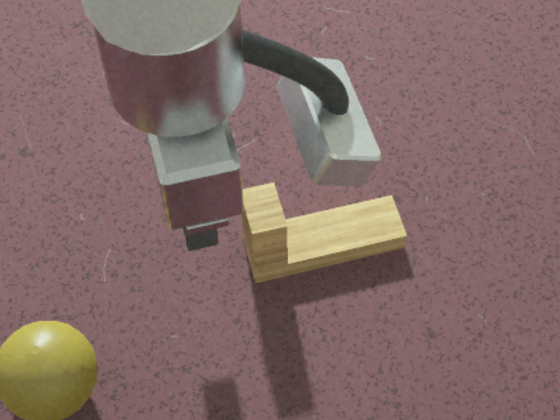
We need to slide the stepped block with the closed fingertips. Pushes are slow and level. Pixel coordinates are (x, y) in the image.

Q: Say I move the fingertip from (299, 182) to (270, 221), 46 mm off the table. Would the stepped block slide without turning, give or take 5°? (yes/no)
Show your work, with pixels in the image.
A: In the image, it goes mostly down.
The center of mass is at (301, 234). Projected to the push's height, it's at (301, 211).
The push's line passes left of the center of mass.
Pushing down, left of the center of mass, turns it counterclockwise.
Answer: no
